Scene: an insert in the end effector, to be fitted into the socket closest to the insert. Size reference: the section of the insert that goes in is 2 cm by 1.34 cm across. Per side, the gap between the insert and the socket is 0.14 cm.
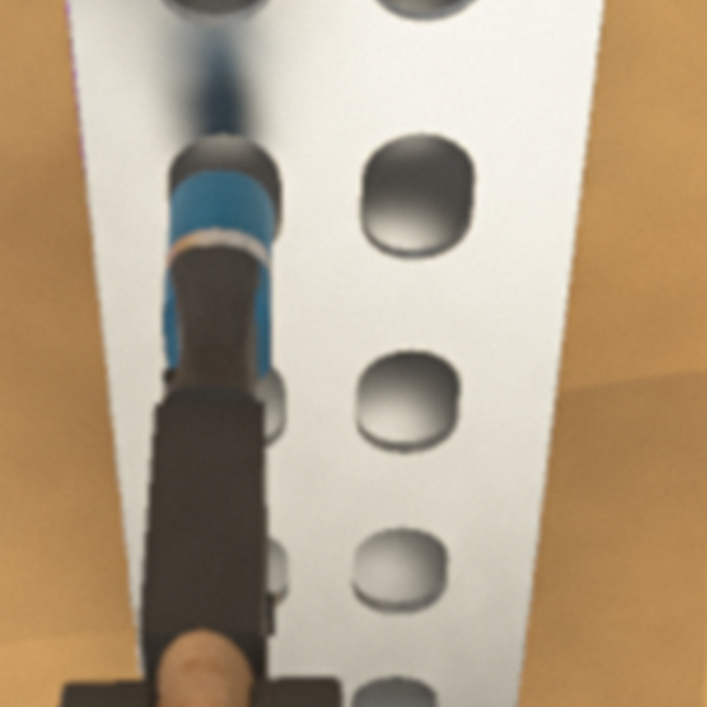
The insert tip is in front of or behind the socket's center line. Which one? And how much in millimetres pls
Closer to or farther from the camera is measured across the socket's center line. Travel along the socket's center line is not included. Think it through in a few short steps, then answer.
Tip at (221, 222), socket at (225, 201)
Gap along the axis ≈ 11.7 mm
Pushed straight in, it lands at (223, 168)
Its miss has a component of 33.3 px toward the viewer
Scale that way ≈ 5.74 px/mm
Offset = 33.3 / 5.74 = 5.8 mm
Answer: 5.8 mm in front

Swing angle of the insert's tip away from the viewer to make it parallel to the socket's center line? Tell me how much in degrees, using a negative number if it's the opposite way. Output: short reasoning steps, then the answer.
Tip at (221, 222)
50 mm back along its center line: (210, 573)
If it were straight, that would be at (210, 534)
The difference has a component of 42.6 px away from the viewer
At about 6.37 px/mm, that's 42.6 / 6.37 = 6.7 mm
Its rear end leans asin(6.7 / 50) = 8° that way, so its tip points toward the viewer
Answer: 8

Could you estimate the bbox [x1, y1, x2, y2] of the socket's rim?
[165, 135, 283, 263]

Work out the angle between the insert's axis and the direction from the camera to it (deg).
47

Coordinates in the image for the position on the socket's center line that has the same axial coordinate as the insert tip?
(223, 256)
